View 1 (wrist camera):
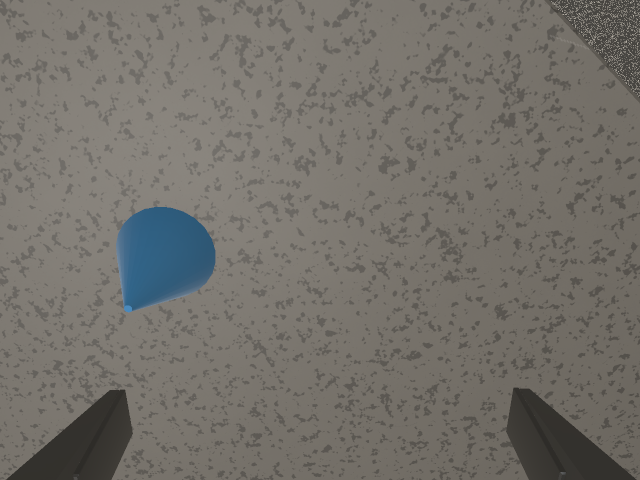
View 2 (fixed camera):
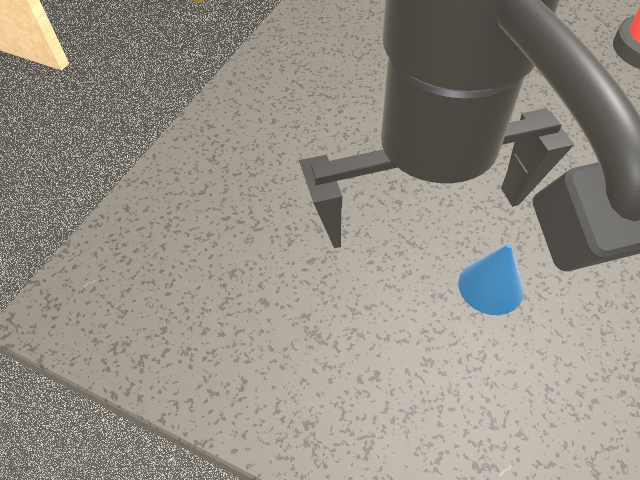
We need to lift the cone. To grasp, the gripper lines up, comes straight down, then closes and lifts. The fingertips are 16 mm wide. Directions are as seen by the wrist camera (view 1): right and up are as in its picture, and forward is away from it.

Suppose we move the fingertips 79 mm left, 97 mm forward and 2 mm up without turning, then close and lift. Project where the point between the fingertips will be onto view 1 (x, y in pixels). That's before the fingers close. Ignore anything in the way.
[151, 336]

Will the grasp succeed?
No
